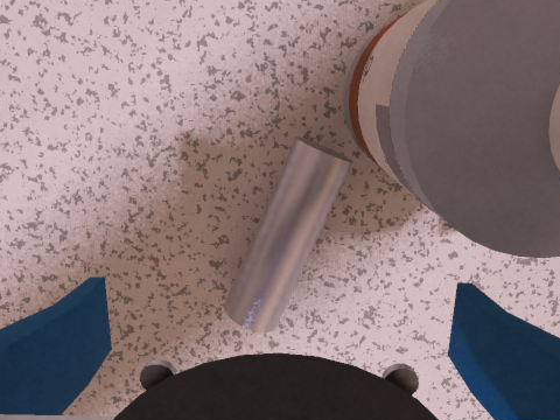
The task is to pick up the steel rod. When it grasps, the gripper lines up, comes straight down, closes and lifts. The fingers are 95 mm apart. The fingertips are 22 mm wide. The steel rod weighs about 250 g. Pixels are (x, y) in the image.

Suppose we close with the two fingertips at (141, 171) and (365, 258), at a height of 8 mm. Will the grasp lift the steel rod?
Yes
